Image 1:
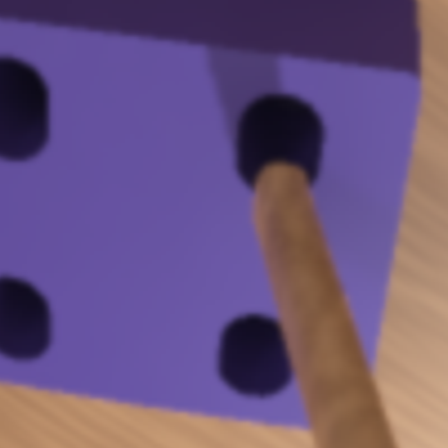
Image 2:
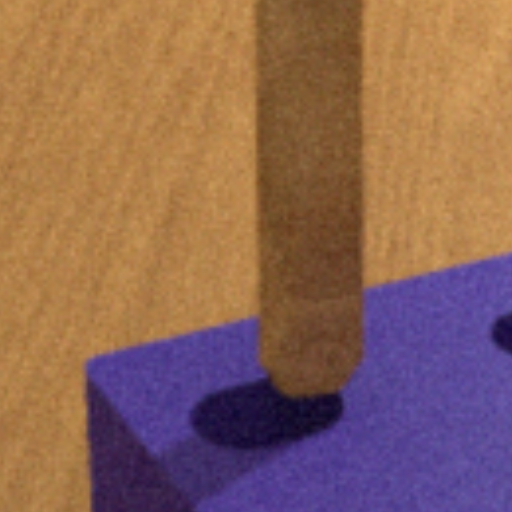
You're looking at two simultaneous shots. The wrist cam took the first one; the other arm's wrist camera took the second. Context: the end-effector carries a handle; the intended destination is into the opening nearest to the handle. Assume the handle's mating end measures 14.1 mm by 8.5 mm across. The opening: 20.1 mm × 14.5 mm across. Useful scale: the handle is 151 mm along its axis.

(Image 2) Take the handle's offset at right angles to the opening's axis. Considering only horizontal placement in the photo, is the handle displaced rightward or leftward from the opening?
It's displaced rightward.
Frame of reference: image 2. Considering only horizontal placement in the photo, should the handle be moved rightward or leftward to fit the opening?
It should be moved leftward.
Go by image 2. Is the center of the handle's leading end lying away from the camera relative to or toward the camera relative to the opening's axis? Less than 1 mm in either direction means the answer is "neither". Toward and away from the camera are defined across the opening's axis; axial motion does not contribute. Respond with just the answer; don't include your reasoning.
away
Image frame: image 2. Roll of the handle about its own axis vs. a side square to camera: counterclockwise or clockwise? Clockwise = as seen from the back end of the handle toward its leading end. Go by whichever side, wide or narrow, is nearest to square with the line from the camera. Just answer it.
counterclockwise
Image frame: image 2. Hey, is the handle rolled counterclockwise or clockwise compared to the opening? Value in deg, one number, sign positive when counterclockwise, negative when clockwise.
-1
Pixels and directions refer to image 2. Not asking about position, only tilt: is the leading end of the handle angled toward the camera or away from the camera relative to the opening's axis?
toward
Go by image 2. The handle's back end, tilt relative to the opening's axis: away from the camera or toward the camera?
away
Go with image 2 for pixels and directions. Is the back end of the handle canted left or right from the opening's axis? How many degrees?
left, 1 degree
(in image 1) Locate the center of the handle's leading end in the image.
(274,183)
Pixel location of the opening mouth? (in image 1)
(279,147)
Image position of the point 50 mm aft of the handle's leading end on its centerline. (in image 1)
(343,408)
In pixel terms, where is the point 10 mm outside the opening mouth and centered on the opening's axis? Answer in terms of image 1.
(273,176)
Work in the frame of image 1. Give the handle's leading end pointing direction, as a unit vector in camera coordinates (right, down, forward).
[-0.24, -0.55, 0.80]
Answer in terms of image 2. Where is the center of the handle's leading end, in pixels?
(311,389)
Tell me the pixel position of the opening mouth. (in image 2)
(268,411)
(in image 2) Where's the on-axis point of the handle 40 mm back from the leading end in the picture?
(310,77)
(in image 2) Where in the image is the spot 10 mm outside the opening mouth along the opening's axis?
(268,344)
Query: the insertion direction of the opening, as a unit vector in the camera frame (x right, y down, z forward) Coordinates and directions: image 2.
[-0.08, 0.87, 0.49]
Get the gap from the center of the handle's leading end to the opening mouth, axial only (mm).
1.5 mm
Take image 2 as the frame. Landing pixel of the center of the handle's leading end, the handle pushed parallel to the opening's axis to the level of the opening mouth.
(311,399)
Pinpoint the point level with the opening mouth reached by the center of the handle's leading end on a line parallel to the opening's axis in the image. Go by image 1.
(275,179)
